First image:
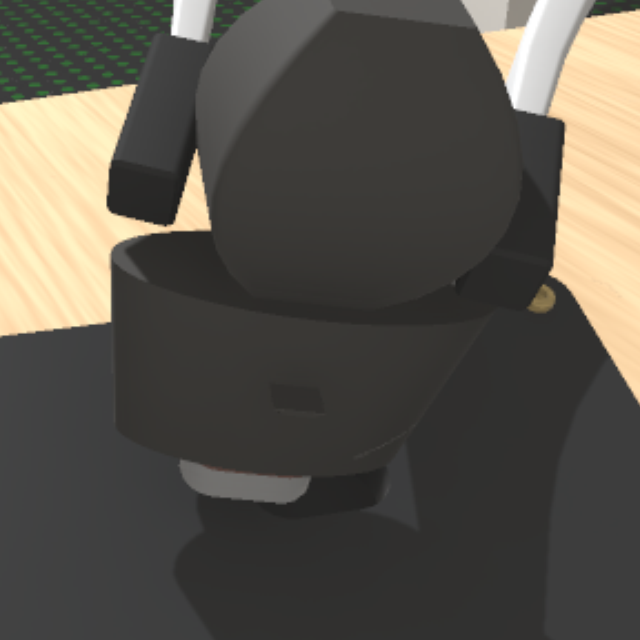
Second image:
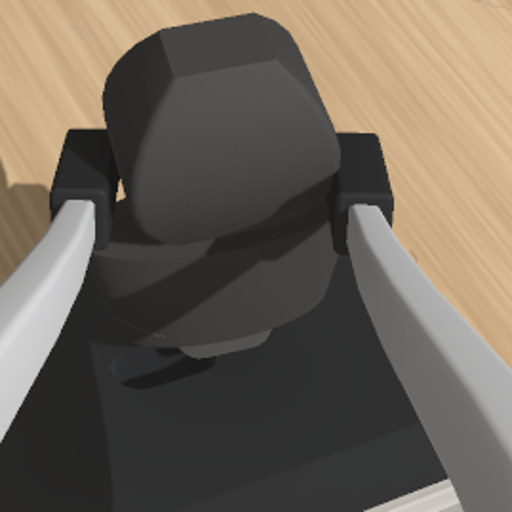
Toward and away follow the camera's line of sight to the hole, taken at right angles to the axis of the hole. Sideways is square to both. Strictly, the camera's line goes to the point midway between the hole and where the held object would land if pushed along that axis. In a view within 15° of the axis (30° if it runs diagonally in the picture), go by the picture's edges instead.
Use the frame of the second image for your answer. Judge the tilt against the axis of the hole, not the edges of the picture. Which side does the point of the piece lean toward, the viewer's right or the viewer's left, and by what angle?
The viewer's right, 3°

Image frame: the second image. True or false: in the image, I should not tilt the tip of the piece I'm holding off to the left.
False

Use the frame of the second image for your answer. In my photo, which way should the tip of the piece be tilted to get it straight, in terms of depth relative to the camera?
Toward the camera

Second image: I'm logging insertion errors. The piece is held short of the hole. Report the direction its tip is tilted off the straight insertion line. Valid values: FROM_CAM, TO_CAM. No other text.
FROM_CAM

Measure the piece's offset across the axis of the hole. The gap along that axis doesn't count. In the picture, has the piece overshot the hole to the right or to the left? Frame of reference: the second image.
It has overshot to the right.

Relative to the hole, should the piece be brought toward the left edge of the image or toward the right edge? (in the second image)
It should be brought toward the left edge.

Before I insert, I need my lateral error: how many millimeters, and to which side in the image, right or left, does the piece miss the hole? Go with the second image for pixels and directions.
9.0 mm, right

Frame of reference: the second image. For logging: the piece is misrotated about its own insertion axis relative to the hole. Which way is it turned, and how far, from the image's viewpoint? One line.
clockwise 12 degrees

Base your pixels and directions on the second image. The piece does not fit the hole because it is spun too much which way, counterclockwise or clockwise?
clockwise

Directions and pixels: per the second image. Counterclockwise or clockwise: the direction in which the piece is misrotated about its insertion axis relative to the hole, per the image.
clockwise

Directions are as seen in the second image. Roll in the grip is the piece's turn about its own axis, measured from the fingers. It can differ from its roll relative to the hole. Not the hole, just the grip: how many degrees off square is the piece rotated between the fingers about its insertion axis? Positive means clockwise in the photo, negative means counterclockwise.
-15°

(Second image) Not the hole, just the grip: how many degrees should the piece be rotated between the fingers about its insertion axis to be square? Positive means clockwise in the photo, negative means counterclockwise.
15°

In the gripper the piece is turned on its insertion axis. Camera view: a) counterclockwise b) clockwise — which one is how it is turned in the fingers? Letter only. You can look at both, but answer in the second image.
a

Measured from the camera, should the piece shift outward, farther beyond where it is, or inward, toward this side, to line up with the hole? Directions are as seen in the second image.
Inward
